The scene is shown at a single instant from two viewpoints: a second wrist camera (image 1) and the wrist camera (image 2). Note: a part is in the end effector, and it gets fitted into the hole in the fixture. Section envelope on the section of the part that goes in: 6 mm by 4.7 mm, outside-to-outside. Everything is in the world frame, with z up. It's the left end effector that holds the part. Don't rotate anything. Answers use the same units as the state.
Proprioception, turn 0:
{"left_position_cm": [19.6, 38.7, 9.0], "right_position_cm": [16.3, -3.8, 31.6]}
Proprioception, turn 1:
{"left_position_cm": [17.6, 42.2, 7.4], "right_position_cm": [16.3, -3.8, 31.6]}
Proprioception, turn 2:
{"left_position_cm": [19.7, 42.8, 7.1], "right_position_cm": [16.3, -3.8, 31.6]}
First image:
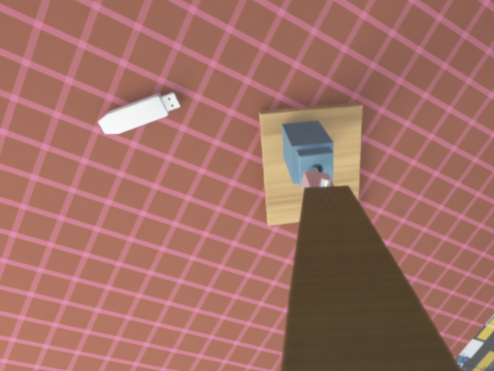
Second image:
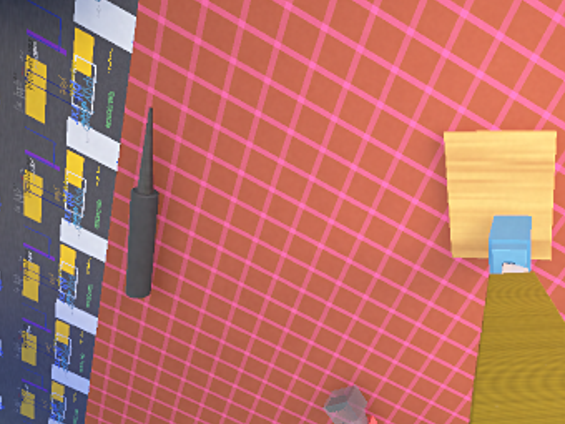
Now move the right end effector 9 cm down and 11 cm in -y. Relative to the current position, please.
[0.0, -11.0, -9.0]
